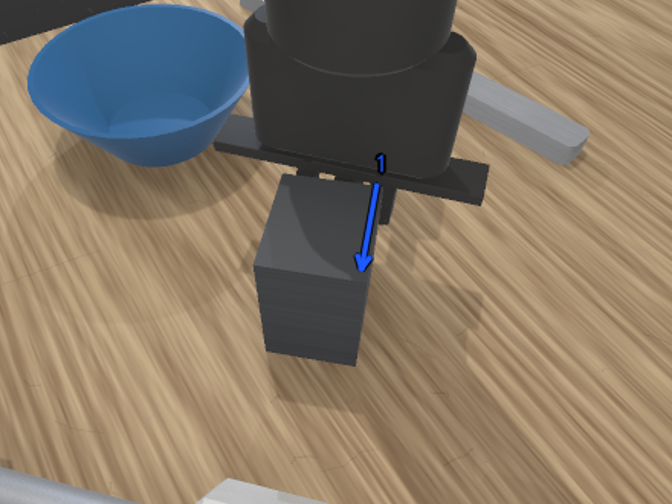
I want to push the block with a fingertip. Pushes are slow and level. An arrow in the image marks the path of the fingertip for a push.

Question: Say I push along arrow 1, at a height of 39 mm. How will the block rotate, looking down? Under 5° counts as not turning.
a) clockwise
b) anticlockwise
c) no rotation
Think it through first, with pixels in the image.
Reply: The push goes from (376, 185) to (361, 268).
In the image, it goes mostly down.
The center of mass is at (320, 274). Projected to the push's height, it's at (320, 269).
The push's line passes right of the center of mass.
Pushing down, right of the center of mass, turns it clockwise.
Answer: a
